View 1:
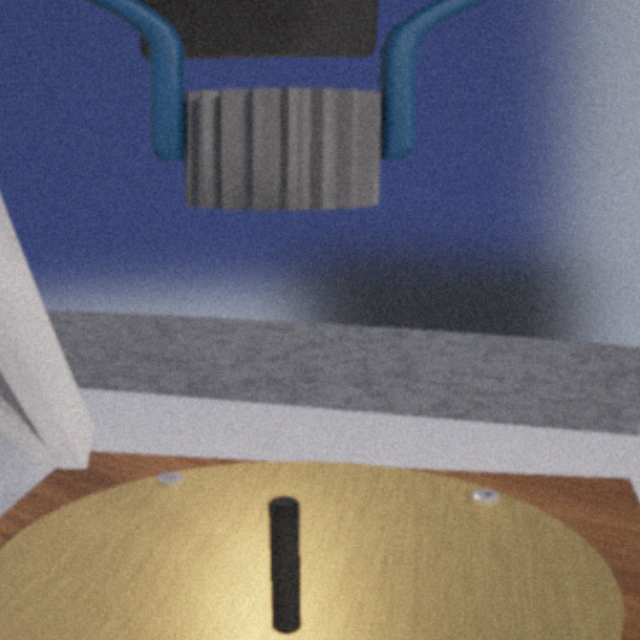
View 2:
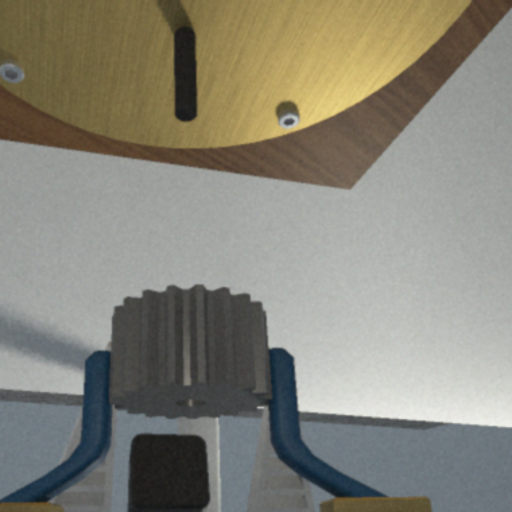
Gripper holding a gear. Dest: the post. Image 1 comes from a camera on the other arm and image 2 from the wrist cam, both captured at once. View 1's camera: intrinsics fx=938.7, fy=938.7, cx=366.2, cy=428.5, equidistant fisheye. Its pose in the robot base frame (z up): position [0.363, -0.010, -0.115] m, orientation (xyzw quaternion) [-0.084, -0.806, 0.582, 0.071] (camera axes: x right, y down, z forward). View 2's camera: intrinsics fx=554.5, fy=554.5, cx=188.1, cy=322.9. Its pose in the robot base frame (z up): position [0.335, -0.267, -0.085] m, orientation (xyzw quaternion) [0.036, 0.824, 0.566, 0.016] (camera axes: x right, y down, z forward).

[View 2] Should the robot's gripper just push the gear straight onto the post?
Yes. It's lined up and straight, so guide it straight on.
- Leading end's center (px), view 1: [281, 202]
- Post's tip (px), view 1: [284, 500]
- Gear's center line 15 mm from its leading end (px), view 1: [282, 110]
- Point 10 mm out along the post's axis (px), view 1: [283, 447]
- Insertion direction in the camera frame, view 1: [-0.02, 0.95, 0.31]
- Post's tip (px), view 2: [186, 115]
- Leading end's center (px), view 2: [189, 316]
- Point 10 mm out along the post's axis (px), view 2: [186, 149]
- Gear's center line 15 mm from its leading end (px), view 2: [190, 387]
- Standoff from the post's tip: 52 mm
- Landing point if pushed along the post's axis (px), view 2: [186, 115]
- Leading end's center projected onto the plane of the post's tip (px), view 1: [284, 500]
